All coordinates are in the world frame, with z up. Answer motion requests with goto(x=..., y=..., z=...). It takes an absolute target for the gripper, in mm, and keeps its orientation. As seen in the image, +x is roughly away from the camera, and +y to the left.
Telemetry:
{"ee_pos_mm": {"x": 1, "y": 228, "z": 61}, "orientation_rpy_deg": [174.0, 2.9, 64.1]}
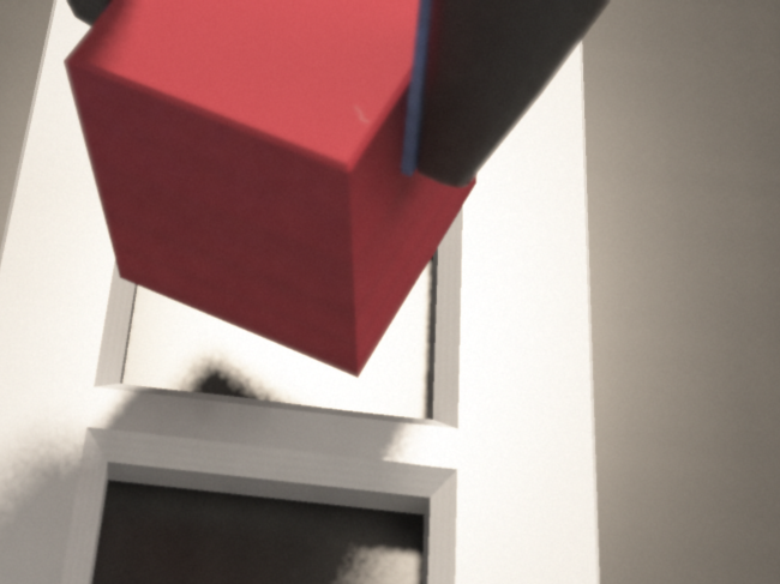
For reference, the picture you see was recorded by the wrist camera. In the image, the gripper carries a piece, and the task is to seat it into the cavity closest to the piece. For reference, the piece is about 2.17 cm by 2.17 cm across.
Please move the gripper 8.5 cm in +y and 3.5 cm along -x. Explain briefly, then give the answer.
Now at {"x": 1, "y": 228, "z": 61}
Move by {"x": -35, "y": 85, "z": 0}
x: 1 - 35 = -34
y: 228 + 85 = 313
z: 61 + 0 = 61
So: goto(x=-34, y=313, z=61)
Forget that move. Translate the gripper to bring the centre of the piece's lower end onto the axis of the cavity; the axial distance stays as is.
goto(x=8, y=228, z=61)
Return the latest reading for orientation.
[174.0, 2.9, 64.1]
